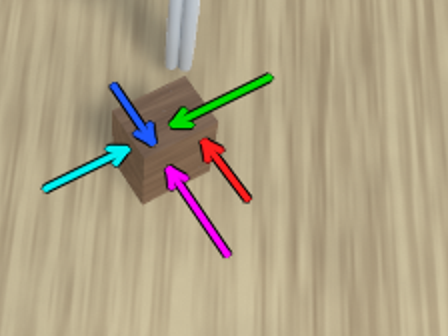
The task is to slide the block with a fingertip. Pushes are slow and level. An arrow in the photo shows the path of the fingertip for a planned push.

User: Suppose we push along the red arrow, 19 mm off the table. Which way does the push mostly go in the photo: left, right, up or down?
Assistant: up

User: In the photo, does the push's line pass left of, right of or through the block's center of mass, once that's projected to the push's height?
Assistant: Right of it

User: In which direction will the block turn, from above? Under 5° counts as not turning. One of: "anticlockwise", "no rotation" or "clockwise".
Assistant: anticlockwise
